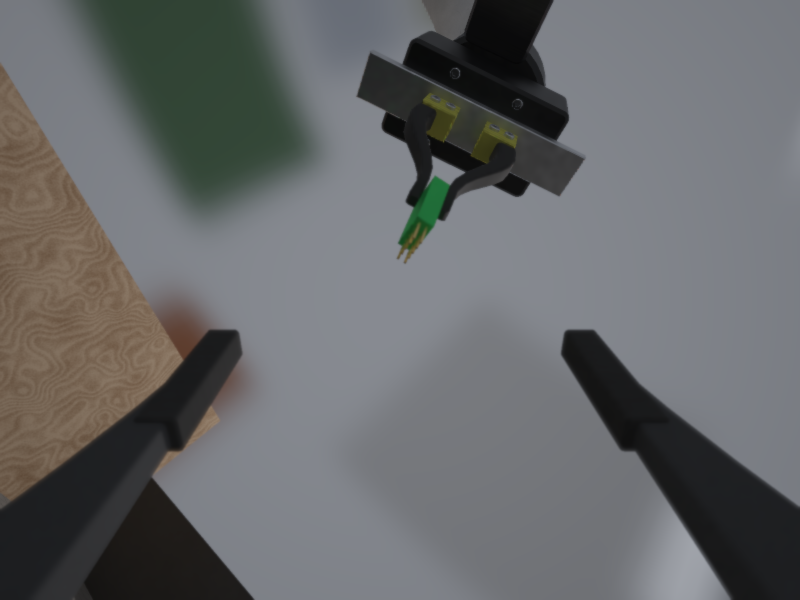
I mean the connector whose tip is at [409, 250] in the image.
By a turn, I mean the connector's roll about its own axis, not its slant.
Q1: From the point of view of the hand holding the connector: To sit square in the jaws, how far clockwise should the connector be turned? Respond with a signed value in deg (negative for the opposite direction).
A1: 9
